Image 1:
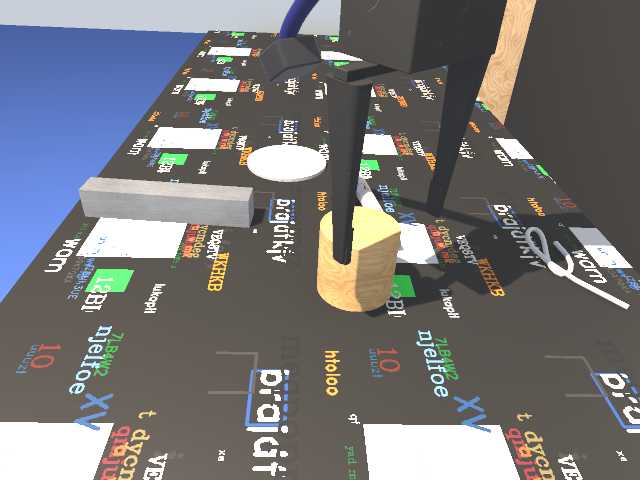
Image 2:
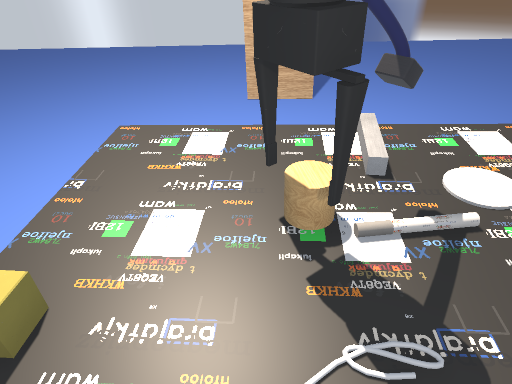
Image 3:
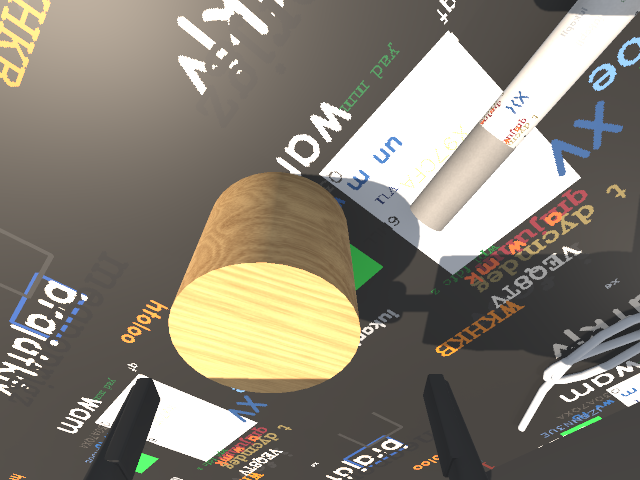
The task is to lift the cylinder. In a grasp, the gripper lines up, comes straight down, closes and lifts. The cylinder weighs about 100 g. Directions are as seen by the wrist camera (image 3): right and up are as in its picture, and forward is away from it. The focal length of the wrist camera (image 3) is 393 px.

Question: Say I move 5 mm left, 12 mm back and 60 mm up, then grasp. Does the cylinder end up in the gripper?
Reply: No

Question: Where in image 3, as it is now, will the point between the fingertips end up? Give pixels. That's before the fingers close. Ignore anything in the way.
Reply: (271, 214)

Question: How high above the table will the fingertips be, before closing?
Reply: 35 mm

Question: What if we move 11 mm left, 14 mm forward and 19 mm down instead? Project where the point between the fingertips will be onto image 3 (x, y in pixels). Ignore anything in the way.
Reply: (266, 423)

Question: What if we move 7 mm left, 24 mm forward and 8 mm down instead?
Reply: (278, 384)

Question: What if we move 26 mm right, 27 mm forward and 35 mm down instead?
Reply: (356, 446)
